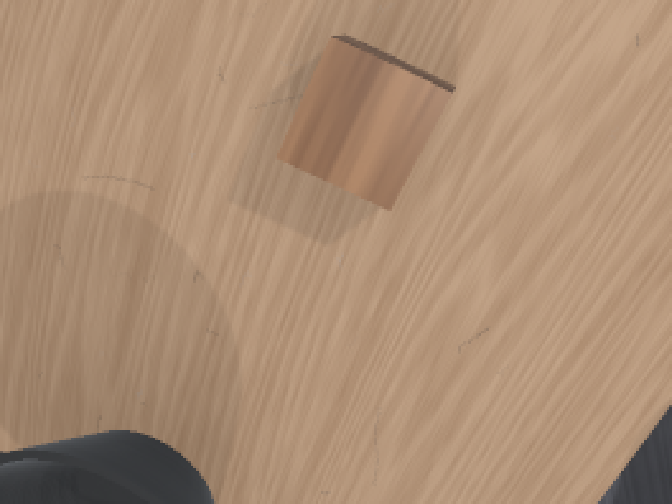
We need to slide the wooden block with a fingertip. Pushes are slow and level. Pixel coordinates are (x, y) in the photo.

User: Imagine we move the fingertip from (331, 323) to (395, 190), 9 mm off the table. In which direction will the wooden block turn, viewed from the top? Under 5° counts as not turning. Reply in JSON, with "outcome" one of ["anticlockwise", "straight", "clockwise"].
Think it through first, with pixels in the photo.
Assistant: In the photo, it goes mostly up.
The center of mass is at (367, 120).
The push's line passes right of the center of mass.
Pushing up, right of the center of mass, turns it counterclockwise.
Answer: {"outcome": "anticlockwise"}
